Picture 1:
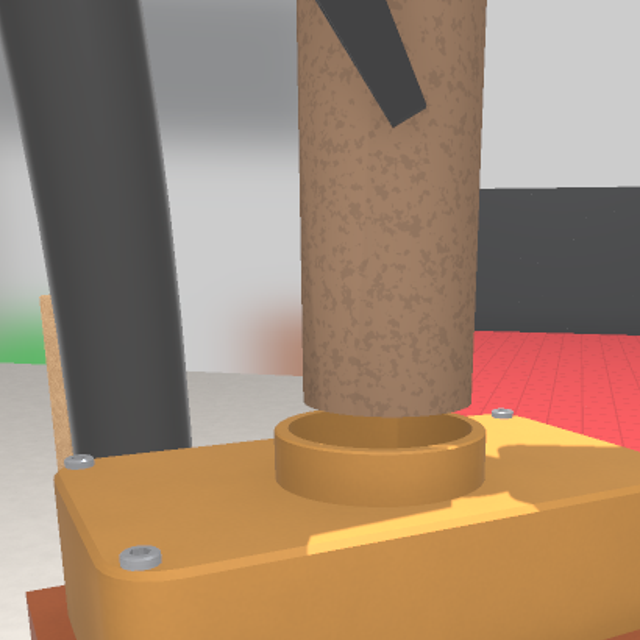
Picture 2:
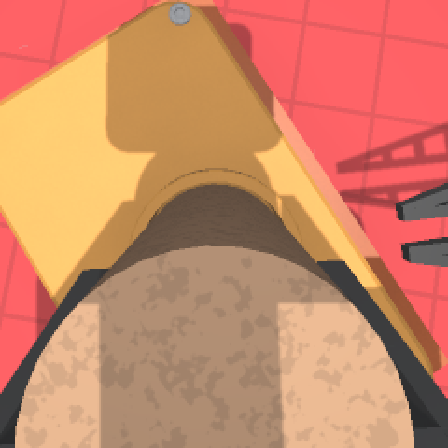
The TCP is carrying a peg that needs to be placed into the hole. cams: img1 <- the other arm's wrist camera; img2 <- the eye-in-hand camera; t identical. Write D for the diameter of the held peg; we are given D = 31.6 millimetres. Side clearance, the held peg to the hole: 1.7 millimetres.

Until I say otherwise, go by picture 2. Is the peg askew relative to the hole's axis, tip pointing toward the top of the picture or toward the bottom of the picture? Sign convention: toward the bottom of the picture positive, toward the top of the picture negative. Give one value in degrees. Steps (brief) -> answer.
Tip at [215, 257]
50 mm back along its center line: [215, 308]
If it were straight, that would be at [217, 309]
The difference has a component of 0.6 px toward the top of the picture
At about 7.03 px/mm, that's 0.6 / 7.03 = 0.1 mm
Its rear end leans asin(0.1 / 50) = 0° that way
=> 0

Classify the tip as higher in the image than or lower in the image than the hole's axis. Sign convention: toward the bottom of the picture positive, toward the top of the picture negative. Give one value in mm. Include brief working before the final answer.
Tip at [215, 257], hole at [216, 260]
Gap along the axis ≈ 5.0 mm
Pushed straight in, it lands at [215, 254]
Its miss has a component of 6.1 px toward the top of the picture
Scale that way ≈ 4.6 px/mm
Offset = 6.1 / 4.6 = 1.3 mm
=> -1.3
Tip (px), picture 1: [387, 400]
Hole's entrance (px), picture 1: [380, 426]
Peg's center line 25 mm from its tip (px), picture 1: [388, 263]
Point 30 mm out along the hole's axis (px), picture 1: [381, 263]
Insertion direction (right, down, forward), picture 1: [0.00, 0.96, 0.27]
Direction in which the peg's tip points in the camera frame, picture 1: [-0.01, 0.97, 0.26]
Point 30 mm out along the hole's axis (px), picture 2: [217, 286]
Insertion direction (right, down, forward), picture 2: [-0.02, 0.15, 0.99]
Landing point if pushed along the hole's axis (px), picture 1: [387, 426]
